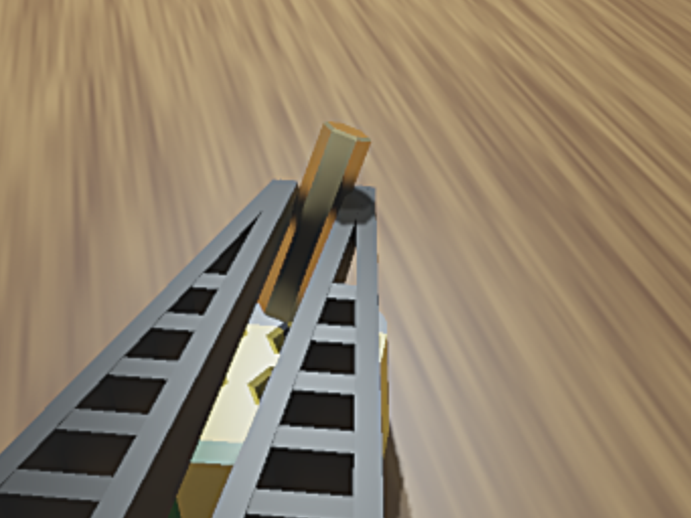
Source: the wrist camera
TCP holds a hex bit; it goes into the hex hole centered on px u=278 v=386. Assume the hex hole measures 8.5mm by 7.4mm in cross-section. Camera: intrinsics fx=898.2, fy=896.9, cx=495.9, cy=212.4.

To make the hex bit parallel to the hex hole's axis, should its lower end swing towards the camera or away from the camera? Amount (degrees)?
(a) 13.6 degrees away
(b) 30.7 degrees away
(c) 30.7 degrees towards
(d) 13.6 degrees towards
a
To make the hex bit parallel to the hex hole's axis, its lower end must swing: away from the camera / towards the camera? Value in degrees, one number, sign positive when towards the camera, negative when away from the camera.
-13.6
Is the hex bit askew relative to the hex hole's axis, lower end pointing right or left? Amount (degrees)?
left, 24.4 degrees
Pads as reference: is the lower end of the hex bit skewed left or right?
left
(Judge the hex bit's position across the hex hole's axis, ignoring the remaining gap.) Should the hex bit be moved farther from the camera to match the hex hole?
No
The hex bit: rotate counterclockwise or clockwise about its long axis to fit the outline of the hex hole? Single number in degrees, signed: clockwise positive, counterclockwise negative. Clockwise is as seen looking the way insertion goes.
-1.1
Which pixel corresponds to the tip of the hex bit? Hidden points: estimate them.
(279, 313)
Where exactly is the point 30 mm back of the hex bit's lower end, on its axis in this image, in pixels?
(340, 151)
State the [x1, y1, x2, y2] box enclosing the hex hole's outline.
[253, 370, 302, 402]
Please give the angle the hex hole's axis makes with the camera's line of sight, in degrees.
46.1 degrees
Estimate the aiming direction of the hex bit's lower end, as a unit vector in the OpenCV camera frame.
[-0.38, 0.90, 0.22]
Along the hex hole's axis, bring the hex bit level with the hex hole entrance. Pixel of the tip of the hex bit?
(284, 355)
